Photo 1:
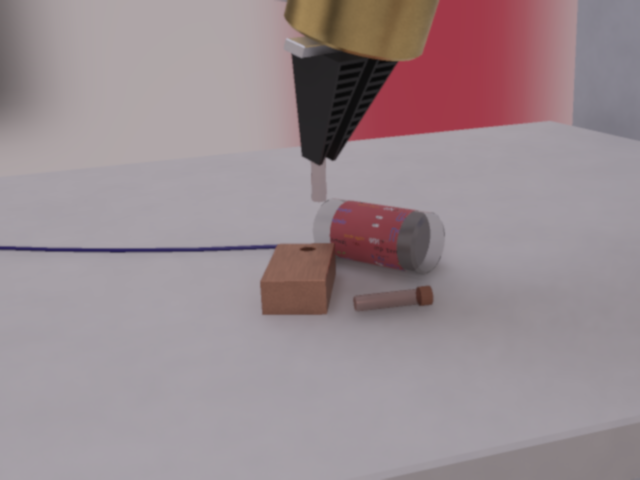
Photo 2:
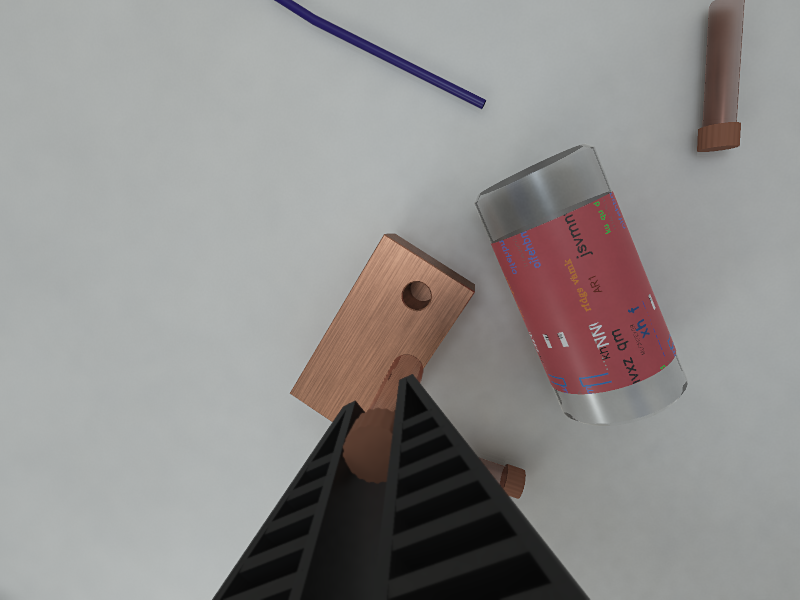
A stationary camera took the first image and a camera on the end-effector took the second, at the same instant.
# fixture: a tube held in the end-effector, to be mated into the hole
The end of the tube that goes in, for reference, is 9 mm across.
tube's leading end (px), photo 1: (319,200)
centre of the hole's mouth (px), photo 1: (307,248)
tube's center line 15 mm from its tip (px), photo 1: (318,175)
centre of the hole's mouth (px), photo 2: (416,296)
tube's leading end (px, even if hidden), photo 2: (407,368)
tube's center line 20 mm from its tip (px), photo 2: (395,398)
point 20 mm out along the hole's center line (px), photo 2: (407,306)
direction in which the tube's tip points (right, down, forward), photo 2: [0.15, -0.19, 0.97]
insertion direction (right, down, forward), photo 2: [0.17, -0.16, 0.97]
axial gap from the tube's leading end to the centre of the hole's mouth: 34 mm
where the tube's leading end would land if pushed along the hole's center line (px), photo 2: (422,338)
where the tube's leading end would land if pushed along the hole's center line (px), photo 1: (321,254)

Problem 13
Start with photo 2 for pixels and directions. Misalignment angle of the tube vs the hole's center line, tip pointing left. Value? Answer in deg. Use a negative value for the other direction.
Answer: 0.8

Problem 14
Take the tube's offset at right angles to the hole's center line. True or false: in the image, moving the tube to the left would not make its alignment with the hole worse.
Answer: True

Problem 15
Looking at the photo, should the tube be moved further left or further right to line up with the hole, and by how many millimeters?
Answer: Further left, 2 mm

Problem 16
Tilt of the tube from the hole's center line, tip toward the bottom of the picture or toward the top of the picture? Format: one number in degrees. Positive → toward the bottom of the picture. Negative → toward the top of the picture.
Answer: -1.5

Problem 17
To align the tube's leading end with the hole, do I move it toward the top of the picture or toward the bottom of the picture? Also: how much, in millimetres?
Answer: up, 15 mm

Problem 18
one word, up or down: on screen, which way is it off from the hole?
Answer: down
